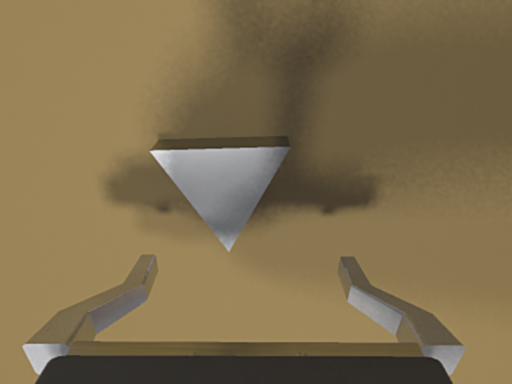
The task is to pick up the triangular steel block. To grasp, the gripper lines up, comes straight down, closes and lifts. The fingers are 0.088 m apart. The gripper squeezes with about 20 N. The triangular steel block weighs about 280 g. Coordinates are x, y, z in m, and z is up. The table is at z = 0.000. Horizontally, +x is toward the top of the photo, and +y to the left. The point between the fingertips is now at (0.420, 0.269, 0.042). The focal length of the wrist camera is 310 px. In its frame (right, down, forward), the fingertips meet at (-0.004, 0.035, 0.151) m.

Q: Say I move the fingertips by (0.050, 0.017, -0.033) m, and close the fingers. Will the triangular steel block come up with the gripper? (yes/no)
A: yes

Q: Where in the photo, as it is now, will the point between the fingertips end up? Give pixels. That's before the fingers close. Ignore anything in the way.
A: (214, 142)

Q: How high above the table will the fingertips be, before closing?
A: 0.009 m

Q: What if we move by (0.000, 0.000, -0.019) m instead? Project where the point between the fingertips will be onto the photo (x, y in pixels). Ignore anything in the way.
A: (248, 239)

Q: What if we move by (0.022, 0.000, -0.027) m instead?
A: (248, 198)

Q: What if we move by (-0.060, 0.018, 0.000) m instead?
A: (218, 344)
